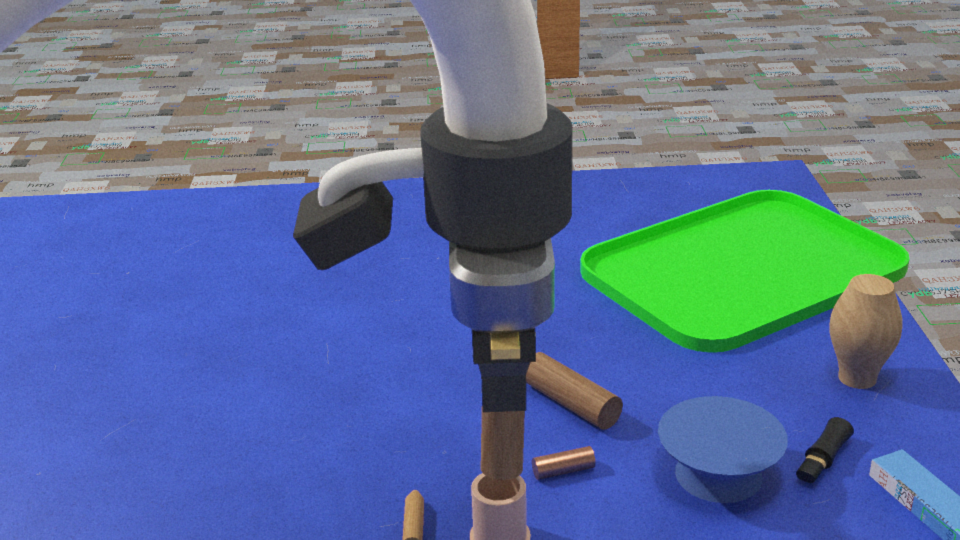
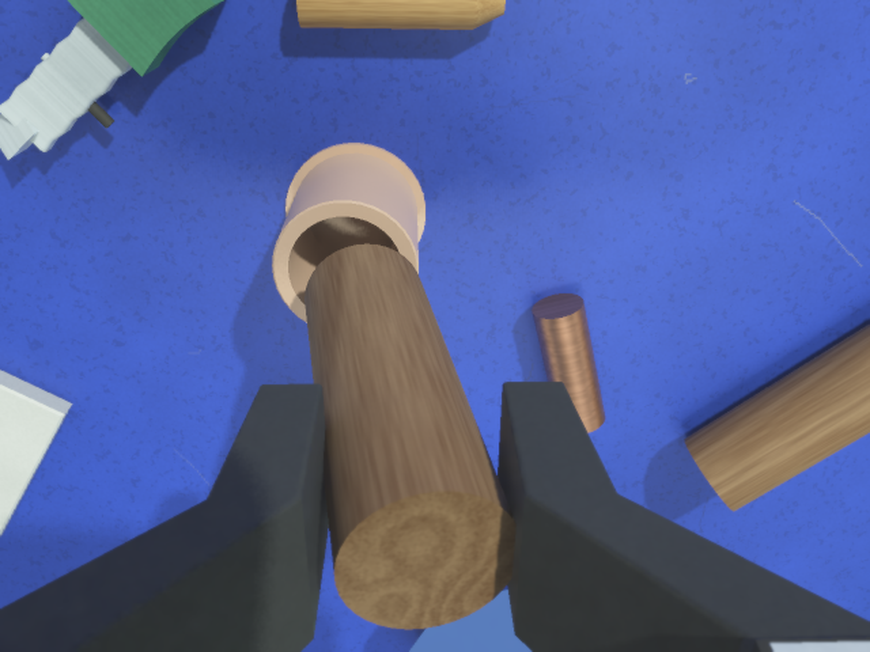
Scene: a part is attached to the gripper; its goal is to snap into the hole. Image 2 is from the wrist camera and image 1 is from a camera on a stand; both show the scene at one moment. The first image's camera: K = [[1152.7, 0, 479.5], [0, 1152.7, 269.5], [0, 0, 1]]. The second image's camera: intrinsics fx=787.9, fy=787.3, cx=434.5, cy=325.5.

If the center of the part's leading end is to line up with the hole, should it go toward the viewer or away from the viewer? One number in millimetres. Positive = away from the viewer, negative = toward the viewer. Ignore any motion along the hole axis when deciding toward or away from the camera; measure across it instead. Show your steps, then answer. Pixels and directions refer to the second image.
The second image: leading end at (364, 298), hole at (345, 271)
The first image: leading end at (501, 468), hole at (498, 486)
Let g be the gap along the axis, d the offset away from the second image's camera, and s the offset to the right in the second image
s ≈ 4.4 mm
In the second image it looks 4.5 mm out along the axis: 0.4 g + 0.91 d - 0.03 s = 4.5
In the first image it looks 9.1 mm out along the axis: 0.76 g - 0.1 d + 0.64 s = 9.1
Solving: g = 8.4 mm, d = 1.4 mm
So: -1.4
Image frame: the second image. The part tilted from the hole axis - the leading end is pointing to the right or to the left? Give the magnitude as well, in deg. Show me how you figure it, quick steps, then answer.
Leading end at (364, 298)
50 mm back along its center line: (405, 467)
If it were straight, that would be at (345, 456)
The difference has a component of 61.6 px to the right
At about 7.32 px/mm, that's 61.6 / 7.32 = 8.4 mm
Its tail end leans asin(8.4 / 50) = 10° that way, so its leading end points to the left
So: 10° left
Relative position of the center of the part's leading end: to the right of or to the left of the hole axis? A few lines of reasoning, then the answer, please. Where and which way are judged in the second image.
Leading end at (364, 298), hole at (345, 271)
Gap along the axis ≈ 8.5 mm
Pushed straight in, it lands at (366, 280)
Its miss has a component of 21.9 px to the right
Scale that way ≈ 5.02 px/mm
Offset = 21.9 / 5.02 = 4.4 mm
So: right
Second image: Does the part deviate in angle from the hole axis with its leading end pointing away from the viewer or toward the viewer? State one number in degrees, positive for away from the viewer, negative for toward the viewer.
-1
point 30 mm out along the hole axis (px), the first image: (497, 441)
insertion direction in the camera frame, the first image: [0.03, 0.87, 0.49]
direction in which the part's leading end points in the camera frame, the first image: [-0.02, 0.94, 0.34]
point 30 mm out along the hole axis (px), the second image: (332, 343)
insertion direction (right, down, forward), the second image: [-0.03, -0.46, 0.89]
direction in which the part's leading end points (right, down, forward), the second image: [-0.19, -0.50, 0.85]
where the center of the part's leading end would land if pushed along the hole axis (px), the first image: (502, 481)
